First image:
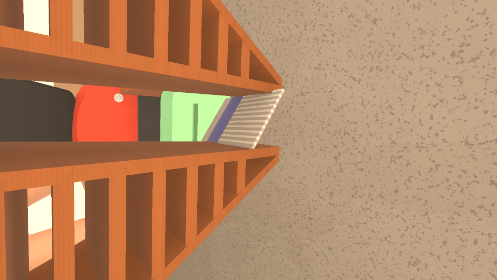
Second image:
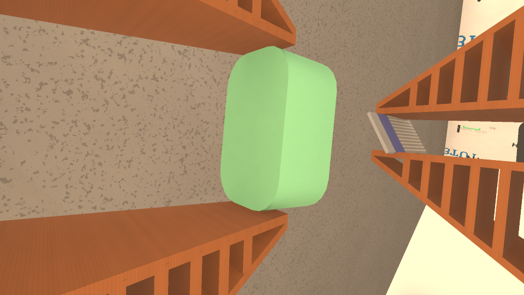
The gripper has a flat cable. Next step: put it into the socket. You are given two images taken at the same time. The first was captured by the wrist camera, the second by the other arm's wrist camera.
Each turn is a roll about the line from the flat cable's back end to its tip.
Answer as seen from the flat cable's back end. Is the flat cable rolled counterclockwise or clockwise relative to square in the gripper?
clockwise
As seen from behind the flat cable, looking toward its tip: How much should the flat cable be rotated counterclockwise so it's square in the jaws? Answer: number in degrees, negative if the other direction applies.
31
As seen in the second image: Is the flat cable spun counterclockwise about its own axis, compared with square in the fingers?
yes
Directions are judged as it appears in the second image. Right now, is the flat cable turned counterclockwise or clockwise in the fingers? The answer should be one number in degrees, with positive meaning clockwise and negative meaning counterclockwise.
-31
